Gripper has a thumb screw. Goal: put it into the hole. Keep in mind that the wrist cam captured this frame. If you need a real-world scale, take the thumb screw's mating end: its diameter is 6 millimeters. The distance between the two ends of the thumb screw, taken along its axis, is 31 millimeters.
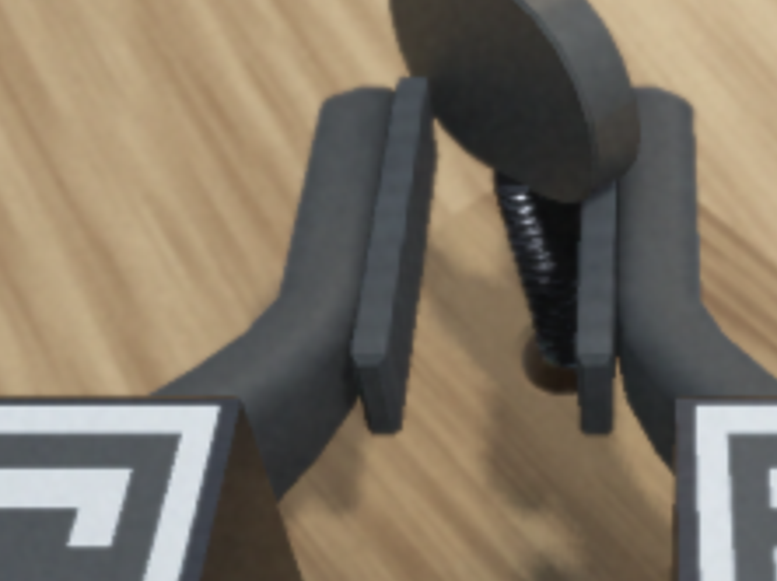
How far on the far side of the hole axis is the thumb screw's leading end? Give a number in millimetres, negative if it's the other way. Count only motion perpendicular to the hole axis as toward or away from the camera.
-6
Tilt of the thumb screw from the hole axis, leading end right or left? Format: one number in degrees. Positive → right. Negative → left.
8
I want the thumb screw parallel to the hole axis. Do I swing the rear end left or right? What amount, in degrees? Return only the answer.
right, 8°
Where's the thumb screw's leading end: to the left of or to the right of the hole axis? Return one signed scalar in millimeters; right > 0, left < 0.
1
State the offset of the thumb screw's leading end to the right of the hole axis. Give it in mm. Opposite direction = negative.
1
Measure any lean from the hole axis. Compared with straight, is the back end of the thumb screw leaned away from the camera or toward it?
Away from the camera
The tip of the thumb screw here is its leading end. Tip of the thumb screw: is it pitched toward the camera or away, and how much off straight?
Toward, 19°
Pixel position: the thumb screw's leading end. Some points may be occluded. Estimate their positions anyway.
(580, 344)
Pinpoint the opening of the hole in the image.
(565, 352)
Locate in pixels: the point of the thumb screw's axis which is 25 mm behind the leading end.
(497, 36)
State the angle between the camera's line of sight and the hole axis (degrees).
35°
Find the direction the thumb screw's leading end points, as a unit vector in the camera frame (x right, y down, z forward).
[0.20, 0.89, 0.41]
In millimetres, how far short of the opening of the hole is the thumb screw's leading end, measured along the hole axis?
9 mm
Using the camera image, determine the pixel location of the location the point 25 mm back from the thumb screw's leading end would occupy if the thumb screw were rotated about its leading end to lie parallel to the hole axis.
(558, 101)
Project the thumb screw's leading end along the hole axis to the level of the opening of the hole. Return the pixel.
(586, 416)
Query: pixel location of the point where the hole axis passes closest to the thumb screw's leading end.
(557, 279)
